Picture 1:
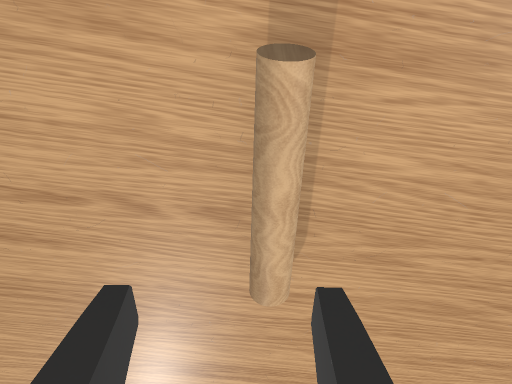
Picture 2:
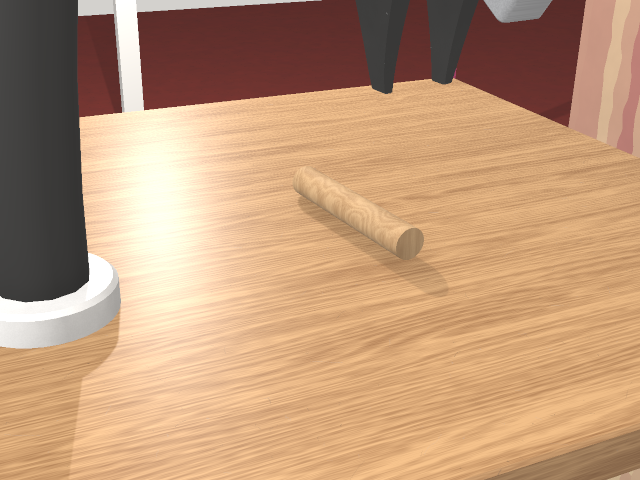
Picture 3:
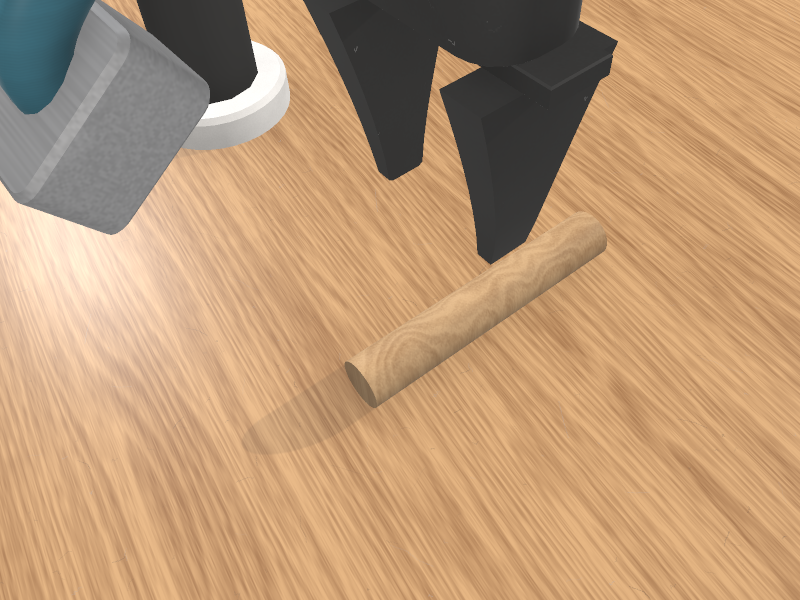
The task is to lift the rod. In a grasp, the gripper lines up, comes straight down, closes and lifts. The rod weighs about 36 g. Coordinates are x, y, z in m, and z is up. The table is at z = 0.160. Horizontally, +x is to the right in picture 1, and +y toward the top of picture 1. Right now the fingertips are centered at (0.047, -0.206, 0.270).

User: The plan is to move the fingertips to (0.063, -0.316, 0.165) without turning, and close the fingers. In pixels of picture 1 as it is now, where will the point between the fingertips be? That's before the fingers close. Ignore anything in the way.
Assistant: (268, 286)

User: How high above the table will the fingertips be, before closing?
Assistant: 0.005 m

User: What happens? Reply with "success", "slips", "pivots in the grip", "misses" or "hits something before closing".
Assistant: success

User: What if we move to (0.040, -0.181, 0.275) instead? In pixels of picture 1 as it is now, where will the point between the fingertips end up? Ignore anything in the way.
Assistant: (181, 243)

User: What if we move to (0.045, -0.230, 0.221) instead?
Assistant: (229, 240)

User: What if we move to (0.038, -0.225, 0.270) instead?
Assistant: (194, 349)

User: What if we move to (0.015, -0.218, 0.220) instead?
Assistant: (145, 215)

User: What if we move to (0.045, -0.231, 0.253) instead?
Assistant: (225, 311)

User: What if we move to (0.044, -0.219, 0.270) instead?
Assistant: (213, 336)
